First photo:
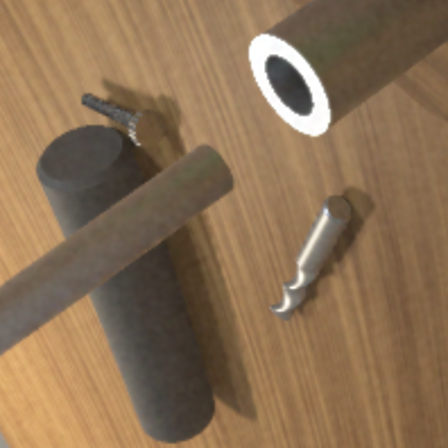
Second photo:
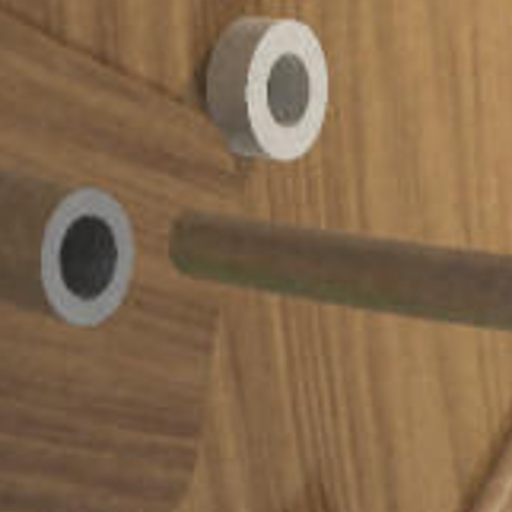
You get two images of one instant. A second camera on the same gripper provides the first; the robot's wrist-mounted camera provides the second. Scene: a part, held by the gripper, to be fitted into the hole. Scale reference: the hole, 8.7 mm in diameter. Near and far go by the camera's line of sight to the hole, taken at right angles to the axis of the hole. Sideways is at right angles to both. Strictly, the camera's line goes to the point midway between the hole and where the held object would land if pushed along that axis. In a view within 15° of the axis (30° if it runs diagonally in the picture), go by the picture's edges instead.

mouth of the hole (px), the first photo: x=288, y=85
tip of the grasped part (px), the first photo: x=216, y=167
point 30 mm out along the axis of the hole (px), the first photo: x=105, y=214
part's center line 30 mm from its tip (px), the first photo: x=21, y=305
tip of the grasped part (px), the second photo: x=190, y=242
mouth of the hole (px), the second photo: x=88, y=257
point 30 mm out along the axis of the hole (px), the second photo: x=331, y=306
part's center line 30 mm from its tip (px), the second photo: x=465, y=287
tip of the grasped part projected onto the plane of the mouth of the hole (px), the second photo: x=85, y=221
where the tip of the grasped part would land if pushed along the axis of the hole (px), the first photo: x=296, y=110
